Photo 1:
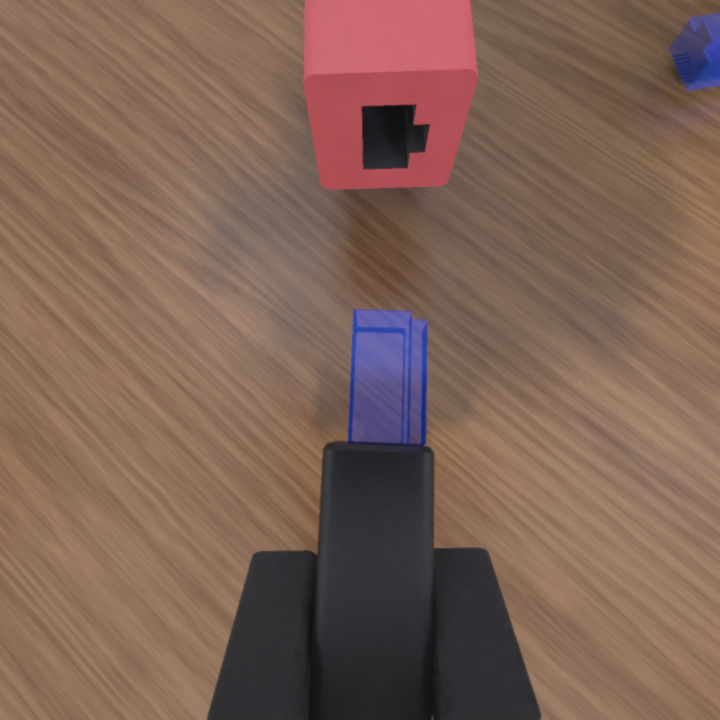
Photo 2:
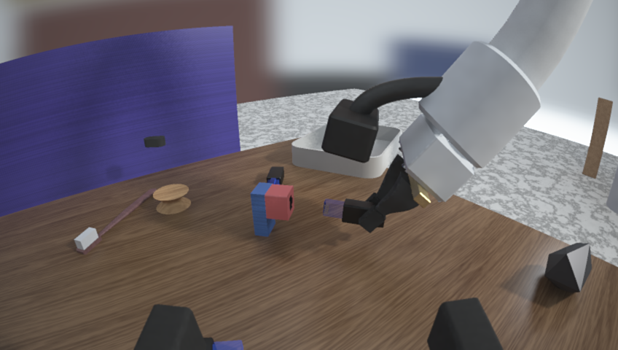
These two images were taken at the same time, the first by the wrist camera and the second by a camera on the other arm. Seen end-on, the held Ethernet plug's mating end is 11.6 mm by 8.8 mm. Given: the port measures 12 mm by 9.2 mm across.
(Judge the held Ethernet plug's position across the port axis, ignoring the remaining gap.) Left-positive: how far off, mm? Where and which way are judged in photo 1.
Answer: 2 mm

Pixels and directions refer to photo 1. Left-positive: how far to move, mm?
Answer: -2 mm

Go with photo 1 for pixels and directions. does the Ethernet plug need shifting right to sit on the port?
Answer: yes

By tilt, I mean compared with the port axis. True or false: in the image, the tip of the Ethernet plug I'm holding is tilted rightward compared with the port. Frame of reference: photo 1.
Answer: True

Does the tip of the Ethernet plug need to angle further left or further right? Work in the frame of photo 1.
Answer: Further left

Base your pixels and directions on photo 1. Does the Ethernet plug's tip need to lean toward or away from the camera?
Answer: It needs to lean away from the camera.

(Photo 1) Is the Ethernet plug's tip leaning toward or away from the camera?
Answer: It's leaning toward the camera.

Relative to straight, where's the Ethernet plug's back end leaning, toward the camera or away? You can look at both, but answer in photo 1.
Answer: It's leaning away from the camera.
